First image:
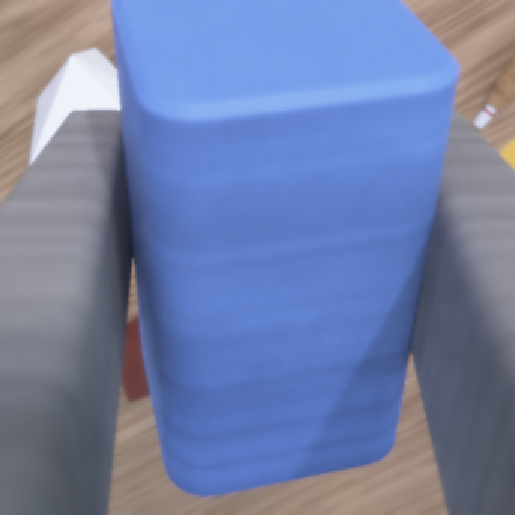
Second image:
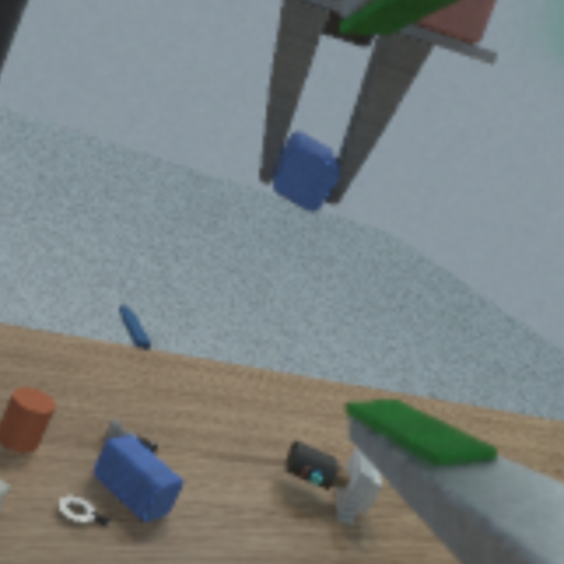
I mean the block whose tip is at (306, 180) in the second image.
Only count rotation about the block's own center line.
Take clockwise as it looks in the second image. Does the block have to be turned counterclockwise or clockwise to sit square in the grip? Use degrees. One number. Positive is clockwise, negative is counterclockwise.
-12
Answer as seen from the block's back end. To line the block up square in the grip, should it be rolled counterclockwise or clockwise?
clockwise
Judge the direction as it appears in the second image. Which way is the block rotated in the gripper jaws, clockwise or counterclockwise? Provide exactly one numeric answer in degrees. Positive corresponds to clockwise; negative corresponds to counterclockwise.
12
